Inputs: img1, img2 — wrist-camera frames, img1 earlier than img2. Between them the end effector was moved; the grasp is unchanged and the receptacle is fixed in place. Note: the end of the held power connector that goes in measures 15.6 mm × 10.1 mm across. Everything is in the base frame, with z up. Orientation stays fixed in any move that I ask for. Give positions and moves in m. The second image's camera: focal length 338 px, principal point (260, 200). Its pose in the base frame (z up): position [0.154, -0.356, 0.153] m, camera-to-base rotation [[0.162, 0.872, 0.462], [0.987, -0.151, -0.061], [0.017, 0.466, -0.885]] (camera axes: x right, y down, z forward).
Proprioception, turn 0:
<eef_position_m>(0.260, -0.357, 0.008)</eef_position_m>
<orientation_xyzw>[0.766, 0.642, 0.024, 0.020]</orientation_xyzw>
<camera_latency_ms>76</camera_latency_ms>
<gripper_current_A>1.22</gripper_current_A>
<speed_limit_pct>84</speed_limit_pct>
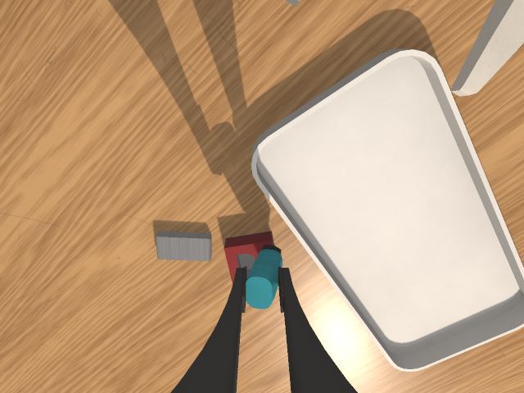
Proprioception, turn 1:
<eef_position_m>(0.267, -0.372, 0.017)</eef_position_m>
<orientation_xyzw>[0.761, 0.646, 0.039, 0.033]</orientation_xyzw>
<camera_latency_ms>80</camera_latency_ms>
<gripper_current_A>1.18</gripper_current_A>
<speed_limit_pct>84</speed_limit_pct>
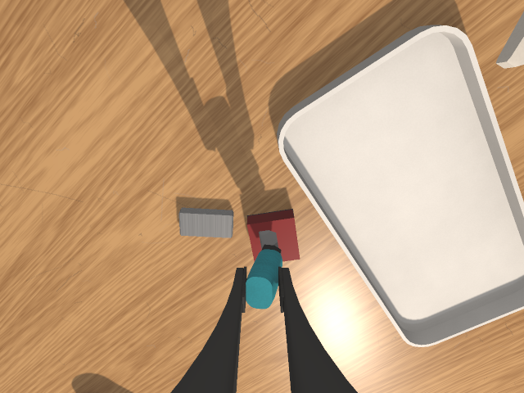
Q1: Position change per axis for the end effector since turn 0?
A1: (0.007, -0.015, 0.009)

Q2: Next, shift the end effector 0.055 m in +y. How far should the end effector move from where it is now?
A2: (0.000, 0.055, 0.000)

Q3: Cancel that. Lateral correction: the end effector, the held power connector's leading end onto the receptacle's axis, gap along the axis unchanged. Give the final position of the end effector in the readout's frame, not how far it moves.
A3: (0.262, -0.373, 0.017)
